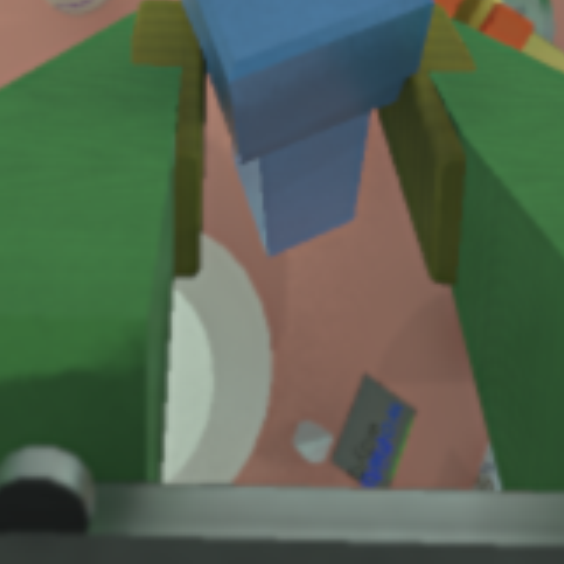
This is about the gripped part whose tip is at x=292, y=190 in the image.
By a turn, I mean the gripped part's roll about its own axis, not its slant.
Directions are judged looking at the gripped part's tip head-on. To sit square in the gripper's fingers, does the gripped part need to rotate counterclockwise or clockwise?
counterclockwise
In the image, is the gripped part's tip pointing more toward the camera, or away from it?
away
